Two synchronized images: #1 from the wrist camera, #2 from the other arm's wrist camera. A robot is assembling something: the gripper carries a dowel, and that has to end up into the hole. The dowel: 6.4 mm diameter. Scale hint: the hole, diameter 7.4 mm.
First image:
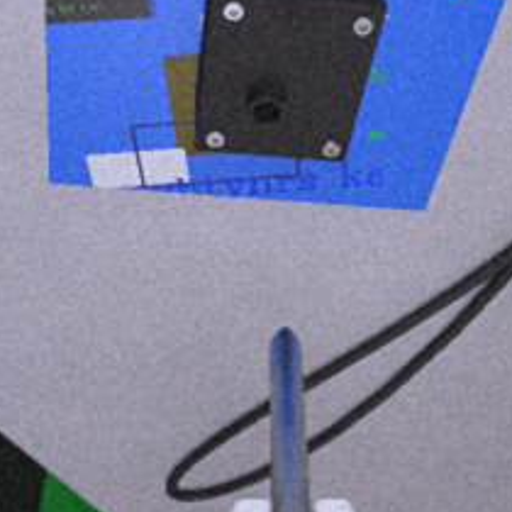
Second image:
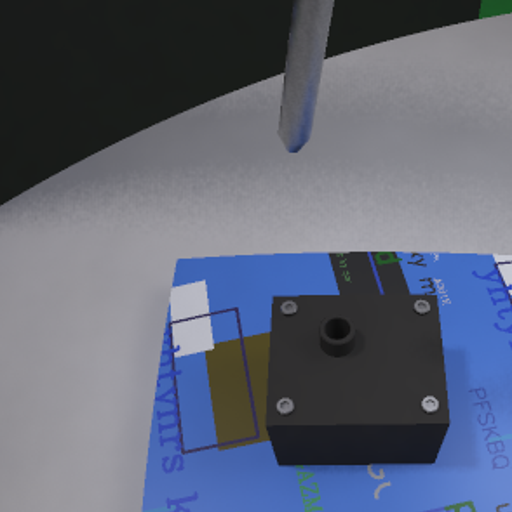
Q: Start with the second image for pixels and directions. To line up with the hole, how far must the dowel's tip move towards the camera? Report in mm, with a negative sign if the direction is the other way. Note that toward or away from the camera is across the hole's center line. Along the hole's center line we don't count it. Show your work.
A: The second image: leading end at x=292, y=149, hole at x=337, y=328
The first image: leading end at x=284, y=331, hole at x=266, y=113
Let g be the gap along the axis, d the offset away from the second image's camera, and s the offset to the right in the second image
s ≈ -7.7 mm
In the second image it looks 36.1 mm out along the axis: 0.55 g + 0.84 d + 0.03 s = 36.1
In the first image it looks 45.6 mm out along the axis: 0.59 g - 0.14 d - 0.8 s = 45.6
Solving: g = 66.7 mm, d = -0.4 mm
So: -0.4

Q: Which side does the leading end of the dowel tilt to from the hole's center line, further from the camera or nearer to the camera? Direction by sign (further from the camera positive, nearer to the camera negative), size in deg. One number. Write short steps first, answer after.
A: If it were straight, the dowel would be seen about 51° from end-on
It's seen about 55° from end-on
Its tail end leans 55 - 51 = 4° further from the camera, so its leading end points nearer to the camera
So: -4

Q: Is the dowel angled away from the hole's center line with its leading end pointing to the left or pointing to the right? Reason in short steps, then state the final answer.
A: Leading end at x=292, y=149
30 mm back along its center line: x=312, y=11
If it were straight, that would be at x=280, y=16
The difference has a component of 31.7 px to the right
At about 6.21 px/mm, that's 31.7 / 6.21 = 5.1 mm
Its tail end leans asin(5.1 / 30) = 10° that way, so its leading end points to the left
So: Left
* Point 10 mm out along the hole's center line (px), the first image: x=268, y=136
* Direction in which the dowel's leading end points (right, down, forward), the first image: [-0.03, -0.50, 0.87]
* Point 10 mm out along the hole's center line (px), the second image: x=336, y=308
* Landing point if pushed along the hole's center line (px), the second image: x=310, y=331
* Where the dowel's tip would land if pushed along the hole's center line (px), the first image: x=266, y=136

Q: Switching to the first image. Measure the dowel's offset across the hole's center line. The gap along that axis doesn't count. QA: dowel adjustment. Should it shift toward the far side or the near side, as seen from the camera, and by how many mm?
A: Near side, 7.6 mm

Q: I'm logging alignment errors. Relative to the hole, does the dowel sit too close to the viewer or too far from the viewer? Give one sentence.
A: It sits too far from the viewer.
